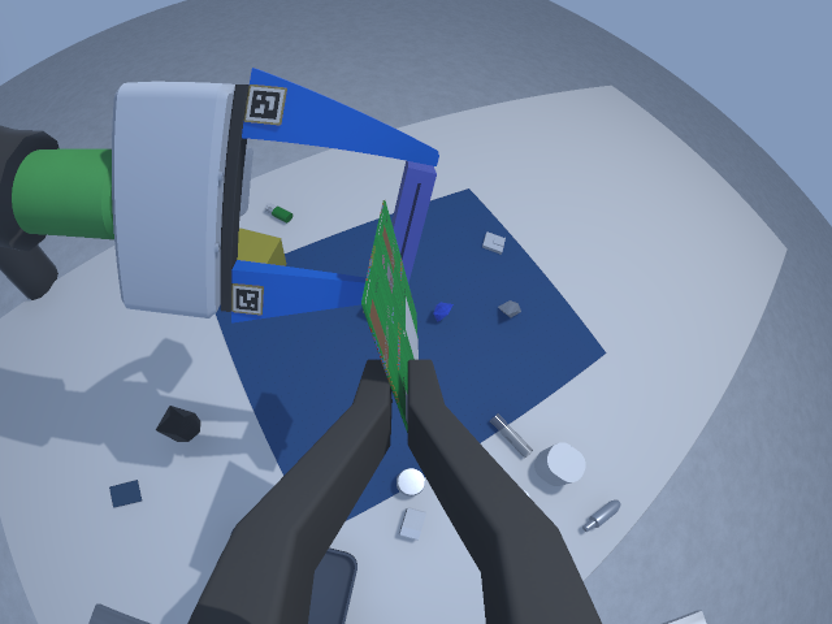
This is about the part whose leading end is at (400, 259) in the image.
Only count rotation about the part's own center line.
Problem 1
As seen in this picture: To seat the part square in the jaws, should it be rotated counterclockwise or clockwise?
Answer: Clockwise
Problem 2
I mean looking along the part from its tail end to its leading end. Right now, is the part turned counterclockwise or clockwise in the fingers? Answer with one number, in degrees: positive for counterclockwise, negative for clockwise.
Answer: 14
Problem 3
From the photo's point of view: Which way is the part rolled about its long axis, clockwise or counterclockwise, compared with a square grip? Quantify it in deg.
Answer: Counterclockwise, 14°
